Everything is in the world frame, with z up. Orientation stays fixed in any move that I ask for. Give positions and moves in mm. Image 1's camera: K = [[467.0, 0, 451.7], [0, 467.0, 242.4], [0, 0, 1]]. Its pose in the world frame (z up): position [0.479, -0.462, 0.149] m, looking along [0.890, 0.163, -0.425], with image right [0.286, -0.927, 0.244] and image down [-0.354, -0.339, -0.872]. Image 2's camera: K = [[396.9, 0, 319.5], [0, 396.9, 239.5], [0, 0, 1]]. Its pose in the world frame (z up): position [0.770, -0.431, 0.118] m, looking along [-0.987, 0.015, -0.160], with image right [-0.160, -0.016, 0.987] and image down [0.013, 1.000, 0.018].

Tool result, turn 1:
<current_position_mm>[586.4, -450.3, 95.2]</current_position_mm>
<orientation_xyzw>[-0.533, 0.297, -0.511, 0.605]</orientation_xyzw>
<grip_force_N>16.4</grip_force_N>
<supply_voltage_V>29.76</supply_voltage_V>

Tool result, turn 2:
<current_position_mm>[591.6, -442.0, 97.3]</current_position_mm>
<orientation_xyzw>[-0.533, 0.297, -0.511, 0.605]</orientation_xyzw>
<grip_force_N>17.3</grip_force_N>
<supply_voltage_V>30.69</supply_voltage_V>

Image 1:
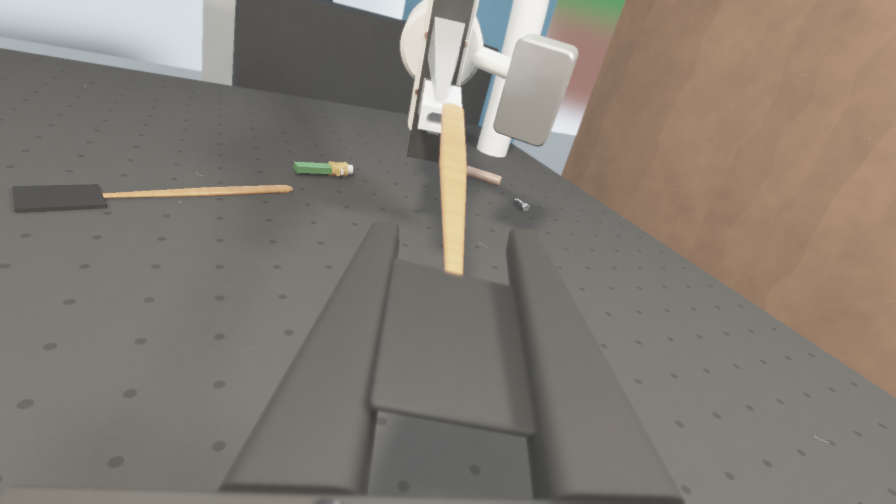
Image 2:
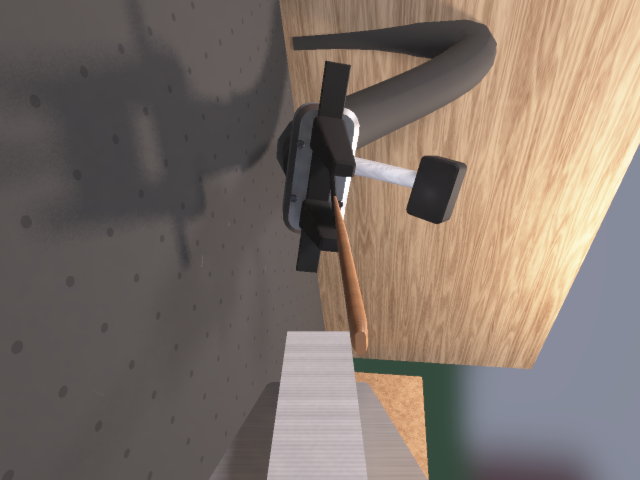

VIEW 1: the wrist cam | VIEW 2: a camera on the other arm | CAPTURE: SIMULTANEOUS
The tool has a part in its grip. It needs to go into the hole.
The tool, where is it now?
[591.6, -442.0, 97.3]
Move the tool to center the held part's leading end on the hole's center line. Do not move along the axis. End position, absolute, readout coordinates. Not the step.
[591.6, -437.8, 88.4]
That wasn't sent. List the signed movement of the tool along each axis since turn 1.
[5.2, 8.3, 2.1]
